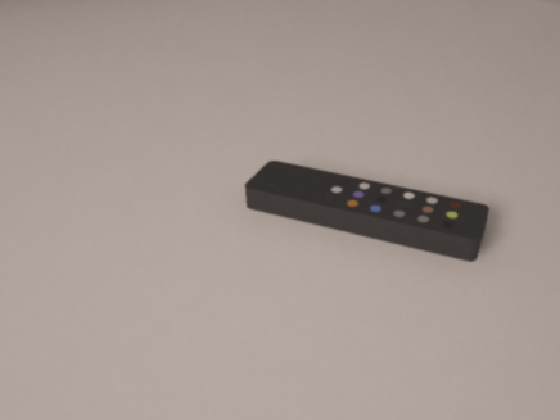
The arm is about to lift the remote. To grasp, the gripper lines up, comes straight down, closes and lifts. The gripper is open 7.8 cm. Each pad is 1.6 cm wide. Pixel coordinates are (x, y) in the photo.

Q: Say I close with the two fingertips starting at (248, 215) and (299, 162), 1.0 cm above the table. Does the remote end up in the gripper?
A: Yes
